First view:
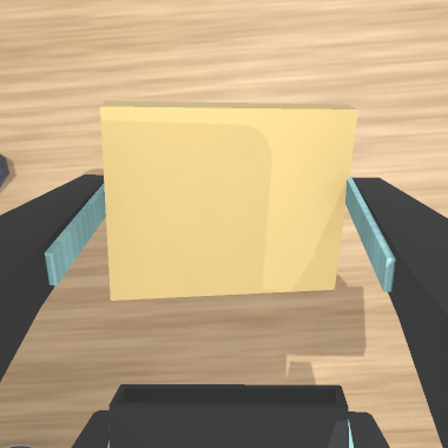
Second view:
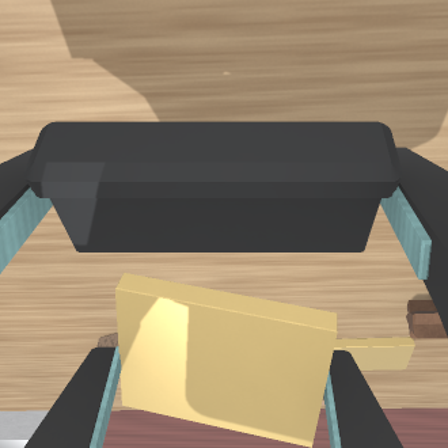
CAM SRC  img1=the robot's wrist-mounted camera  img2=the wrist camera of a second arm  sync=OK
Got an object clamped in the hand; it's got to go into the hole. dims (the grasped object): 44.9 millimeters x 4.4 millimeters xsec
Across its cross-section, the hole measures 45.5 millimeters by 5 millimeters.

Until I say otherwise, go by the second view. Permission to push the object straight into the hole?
No. Swing the object's back end 6.5° to the right and 17.5° away from the viewer, pivoting on its leading end. Turn it 10.0° clockwise, as seen from its back end. Shift the object 2.3 mm away from the viewer. Then guide it straight in.

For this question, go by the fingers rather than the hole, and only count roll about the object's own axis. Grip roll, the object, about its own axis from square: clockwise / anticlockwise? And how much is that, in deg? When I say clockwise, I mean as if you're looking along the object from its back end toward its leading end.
9.5° anticlockwise
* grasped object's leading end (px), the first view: (225, 288)
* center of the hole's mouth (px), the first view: (228, 395)
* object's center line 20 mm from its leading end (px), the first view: (229, 200)
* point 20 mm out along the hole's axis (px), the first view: (226, 299)
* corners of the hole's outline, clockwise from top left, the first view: (124, 387), (335, 388), (340, 403), (117, 402)
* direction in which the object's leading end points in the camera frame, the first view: [-0.05, 0.95, 0.30]
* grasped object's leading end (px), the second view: (225, 300)
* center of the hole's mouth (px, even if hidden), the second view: (221, 230)
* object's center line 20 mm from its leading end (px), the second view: (220, 365)
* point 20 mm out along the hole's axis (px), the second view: (225, 282)
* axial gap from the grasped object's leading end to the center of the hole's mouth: 23.1 mm
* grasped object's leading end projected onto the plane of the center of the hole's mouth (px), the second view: (220, 243)
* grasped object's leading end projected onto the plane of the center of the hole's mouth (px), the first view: (227, 402)
